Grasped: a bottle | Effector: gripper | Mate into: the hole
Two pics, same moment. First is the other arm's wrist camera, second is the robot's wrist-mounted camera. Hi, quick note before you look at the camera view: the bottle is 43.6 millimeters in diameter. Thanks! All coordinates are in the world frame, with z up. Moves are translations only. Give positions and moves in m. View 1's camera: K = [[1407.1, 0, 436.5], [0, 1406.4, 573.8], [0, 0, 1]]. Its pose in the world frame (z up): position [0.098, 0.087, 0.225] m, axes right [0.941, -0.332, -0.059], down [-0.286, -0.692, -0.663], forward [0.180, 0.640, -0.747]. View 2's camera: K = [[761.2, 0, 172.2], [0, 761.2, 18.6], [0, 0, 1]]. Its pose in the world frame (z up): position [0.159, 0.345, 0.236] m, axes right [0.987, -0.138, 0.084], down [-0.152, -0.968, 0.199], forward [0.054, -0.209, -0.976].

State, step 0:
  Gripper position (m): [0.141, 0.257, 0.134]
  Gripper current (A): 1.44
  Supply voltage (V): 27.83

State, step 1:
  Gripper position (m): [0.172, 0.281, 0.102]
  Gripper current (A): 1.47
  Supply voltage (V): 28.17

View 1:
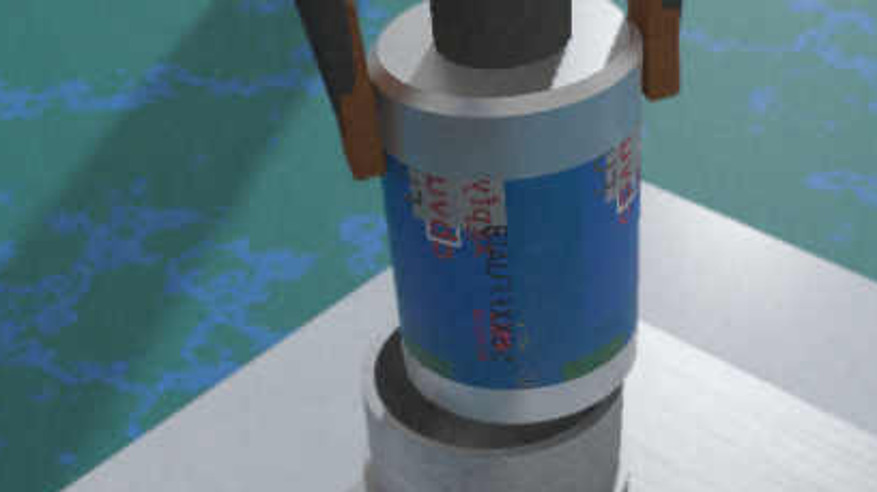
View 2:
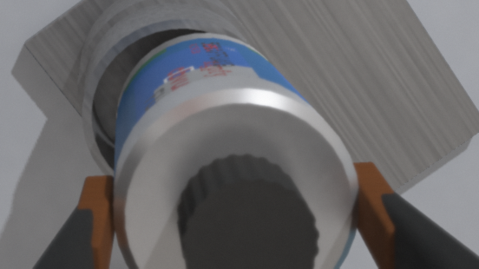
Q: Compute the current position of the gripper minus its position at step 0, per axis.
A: [0.031, 0.024, -0.032]
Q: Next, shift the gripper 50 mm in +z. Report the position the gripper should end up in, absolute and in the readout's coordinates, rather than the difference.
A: [0.172, 0.281, 0.152]
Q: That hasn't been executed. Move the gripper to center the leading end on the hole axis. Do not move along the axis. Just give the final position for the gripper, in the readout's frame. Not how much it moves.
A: [0.167, 0.282, 0.102]
